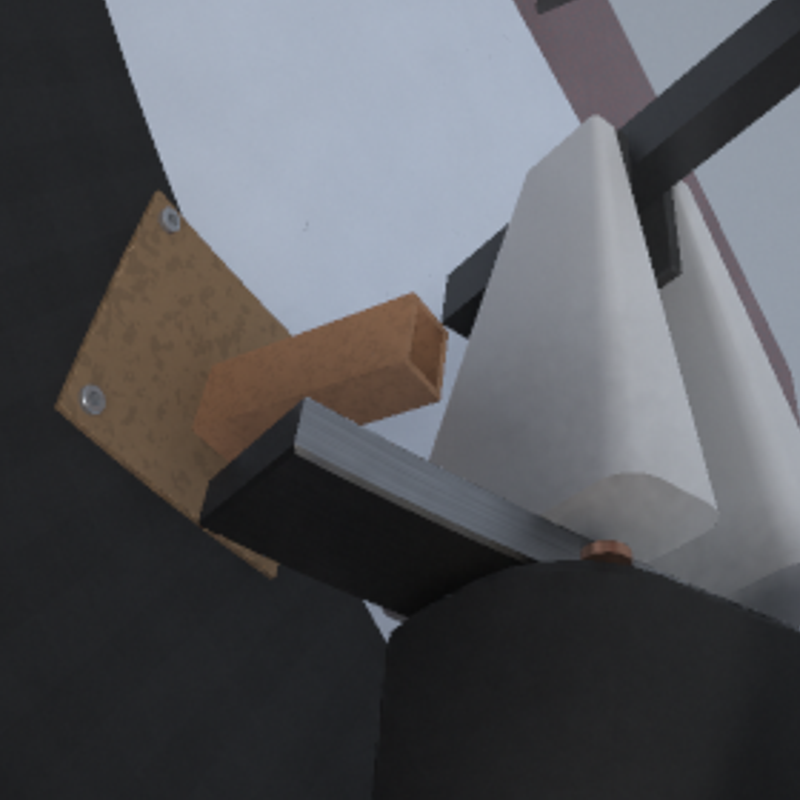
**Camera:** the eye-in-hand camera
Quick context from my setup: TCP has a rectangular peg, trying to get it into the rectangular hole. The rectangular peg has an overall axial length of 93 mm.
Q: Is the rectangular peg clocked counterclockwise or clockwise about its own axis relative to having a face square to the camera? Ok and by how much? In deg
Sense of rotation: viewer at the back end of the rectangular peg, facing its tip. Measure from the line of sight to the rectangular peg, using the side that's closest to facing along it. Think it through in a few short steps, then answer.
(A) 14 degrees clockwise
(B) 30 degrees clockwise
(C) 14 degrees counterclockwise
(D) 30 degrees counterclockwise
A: Across its tip, its midline runs from [445, 303] to [469, 318]
Square to the camera, that would run from [447, 298] to [467, 322]
So it's rolled about 30° counterclockwise
So: D

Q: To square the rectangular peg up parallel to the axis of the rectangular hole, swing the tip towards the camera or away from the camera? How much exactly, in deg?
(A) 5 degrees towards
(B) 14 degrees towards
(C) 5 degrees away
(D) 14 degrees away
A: B

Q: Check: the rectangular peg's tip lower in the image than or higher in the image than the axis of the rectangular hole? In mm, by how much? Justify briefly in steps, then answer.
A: Tip at [457, 310], rectangular hole at [427, 345]
Gap along the axis ≈ 9.1 mm
Pushed straight in, it lands at [418, 324]
Its miss has a component of 23.0 px up in the image
Scale that way ≈ 5.09 px/mm
Offset = 23.0 / 5.09 = 4.5 mm
So: Higher, 4.5 mm

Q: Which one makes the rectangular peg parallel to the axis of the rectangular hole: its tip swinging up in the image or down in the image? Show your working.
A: Tip at [457, 310]
50 mm back along its center line: [642, 159]
If it were straight, that would be at [699, 223]
The difference has a component of 76.3 px up in the image
At about 5.78 px/mm, that's 76.3 / 5.78 = 13.2 mm
Its back end leans asin(13.2 / 50) = 15° that way, so its tip points down in the image
So: Up

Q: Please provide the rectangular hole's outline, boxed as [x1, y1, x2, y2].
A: [409, 303, 443, 388]

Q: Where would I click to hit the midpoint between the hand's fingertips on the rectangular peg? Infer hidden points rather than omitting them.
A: [608, 178]

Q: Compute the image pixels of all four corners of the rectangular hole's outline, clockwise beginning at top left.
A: [418, 303], [443, 333], [436, 388], [409, 359]

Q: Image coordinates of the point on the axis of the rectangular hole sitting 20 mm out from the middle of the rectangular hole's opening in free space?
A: [515, 315]
